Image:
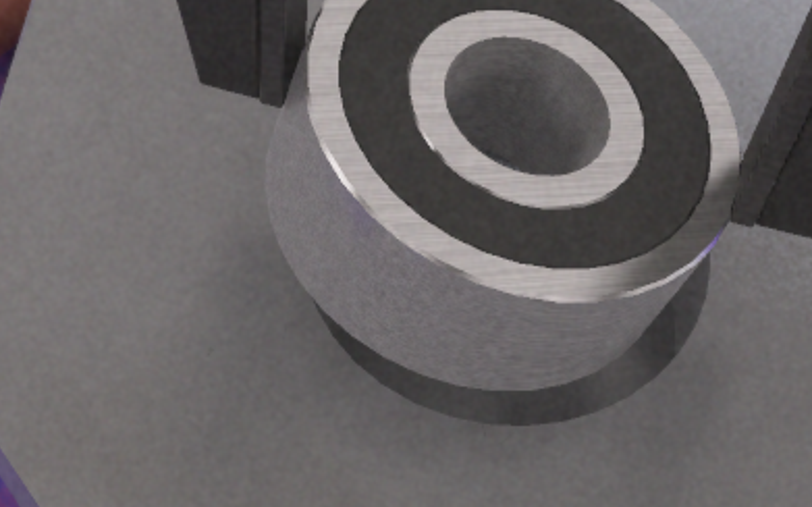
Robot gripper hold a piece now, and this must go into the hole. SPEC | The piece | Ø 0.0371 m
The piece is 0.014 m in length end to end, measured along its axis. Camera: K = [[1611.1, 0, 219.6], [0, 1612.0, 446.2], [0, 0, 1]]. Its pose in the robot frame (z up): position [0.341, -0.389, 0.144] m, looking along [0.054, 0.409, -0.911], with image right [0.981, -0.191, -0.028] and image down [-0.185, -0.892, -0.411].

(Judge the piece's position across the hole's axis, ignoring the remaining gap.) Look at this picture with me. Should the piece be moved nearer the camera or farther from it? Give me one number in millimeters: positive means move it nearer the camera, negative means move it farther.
-1.8 mm
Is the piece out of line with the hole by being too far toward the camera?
Yes
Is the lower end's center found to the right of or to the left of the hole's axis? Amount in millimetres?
left, 3.7 mm
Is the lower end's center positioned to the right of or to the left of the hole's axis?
left
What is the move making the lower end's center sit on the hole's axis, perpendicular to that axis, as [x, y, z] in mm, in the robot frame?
[4.1, 0.0, 0.0]
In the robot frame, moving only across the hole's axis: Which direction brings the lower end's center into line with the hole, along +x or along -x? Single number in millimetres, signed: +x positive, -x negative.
4.1
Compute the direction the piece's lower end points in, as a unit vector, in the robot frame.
[-0.23, -0.02, -0.97]
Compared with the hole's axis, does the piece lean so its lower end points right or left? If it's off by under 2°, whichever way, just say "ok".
left
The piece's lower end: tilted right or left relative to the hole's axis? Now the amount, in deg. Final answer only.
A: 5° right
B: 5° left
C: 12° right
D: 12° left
D
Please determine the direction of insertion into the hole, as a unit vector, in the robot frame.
[0.00, 0.00, -1.00]
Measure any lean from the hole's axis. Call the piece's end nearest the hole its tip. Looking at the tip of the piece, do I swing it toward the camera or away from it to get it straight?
Away
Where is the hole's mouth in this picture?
(504,241)
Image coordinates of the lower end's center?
(470,207)
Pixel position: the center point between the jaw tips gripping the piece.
(509,134)
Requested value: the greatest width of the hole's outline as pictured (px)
410 px
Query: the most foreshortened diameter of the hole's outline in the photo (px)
346 px
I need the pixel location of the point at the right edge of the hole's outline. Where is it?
(708,284)
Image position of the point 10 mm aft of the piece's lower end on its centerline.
(510,136)
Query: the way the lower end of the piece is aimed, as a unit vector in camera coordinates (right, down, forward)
[-0.20, 0.46, 0.87]
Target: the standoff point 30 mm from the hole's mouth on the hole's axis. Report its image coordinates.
(557,31)
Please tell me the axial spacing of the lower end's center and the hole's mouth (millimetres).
7.2 mm
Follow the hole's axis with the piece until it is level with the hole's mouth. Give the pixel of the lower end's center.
(461,249)
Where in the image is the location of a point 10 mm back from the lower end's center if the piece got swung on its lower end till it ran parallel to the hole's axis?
(483,140)
